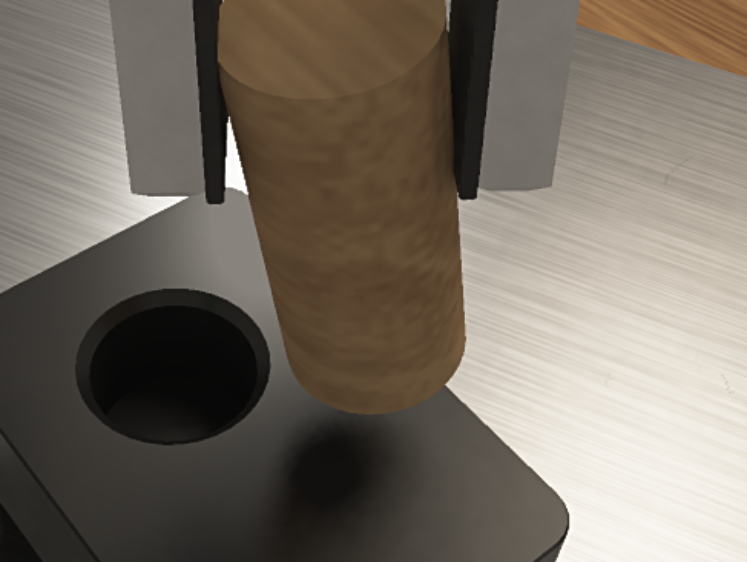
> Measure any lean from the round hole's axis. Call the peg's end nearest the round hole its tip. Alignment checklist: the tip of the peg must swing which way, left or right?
left
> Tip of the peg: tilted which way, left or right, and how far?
11° to the right
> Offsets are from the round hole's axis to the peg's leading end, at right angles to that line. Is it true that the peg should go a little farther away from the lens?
Yes
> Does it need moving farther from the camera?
Yes.
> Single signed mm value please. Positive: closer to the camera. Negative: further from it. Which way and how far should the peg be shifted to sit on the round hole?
-6.0
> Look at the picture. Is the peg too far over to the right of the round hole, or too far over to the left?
right
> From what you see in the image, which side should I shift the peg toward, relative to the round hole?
The left
